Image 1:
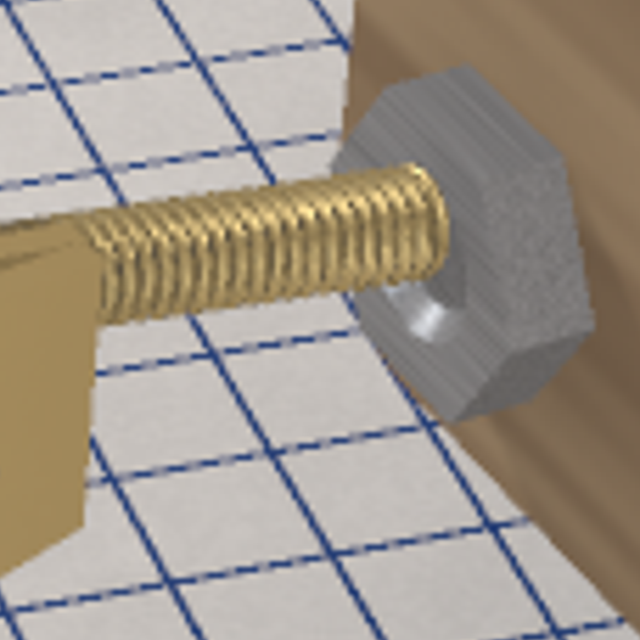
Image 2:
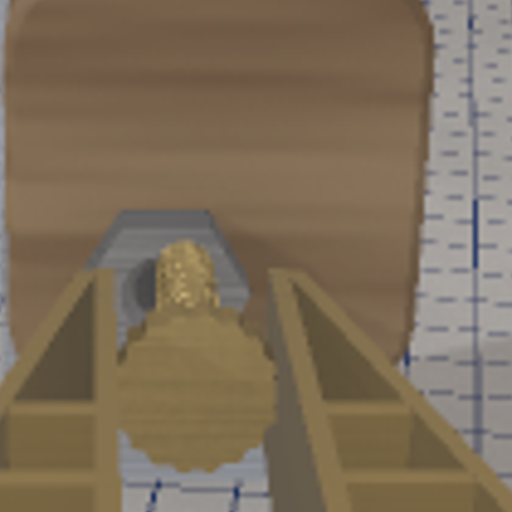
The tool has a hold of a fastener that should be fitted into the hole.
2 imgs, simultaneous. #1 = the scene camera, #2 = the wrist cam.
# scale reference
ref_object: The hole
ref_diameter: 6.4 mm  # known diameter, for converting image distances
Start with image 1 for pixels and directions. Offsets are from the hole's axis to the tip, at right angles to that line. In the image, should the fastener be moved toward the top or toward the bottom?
Bottom
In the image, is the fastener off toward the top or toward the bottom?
Top
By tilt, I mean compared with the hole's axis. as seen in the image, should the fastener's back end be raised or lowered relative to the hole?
it should be lowered.
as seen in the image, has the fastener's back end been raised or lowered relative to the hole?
it's been raised.
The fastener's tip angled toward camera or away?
away
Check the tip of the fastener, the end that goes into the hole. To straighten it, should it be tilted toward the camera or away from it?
Toward the camera
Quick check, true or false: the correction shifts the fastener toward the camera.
False
